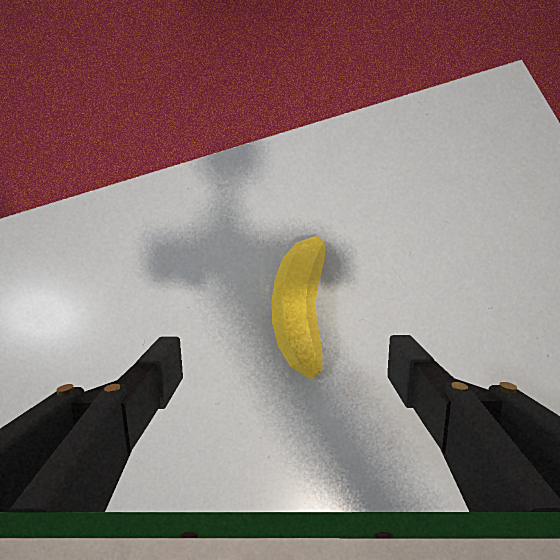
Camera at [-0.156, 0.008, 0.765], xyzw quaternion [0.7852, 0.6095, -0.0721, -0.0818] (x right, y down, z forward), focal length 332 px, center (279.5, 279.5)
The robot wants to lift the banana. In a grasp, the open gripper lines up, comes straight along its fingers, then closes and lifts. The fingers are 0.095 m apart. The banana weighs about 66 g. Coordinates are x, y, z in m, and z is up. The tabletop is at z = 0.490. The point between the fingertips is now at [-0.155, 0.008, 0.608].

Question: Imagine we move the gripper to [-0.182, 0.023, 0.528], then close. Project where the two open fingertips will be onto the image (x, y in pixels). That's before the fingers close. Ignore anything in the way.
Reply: [228, 313] and [362, 312]

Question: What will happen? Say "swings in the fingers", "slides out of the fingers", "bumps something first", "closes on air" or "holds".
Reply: closes on air

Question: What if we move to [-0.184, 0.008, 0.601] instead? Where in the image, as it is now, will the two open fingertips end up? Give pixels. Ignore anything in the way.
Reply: [174, 298] and [365, 297]

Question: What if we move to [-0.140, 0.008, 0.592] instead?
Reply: [196, 387] and [388, 386]
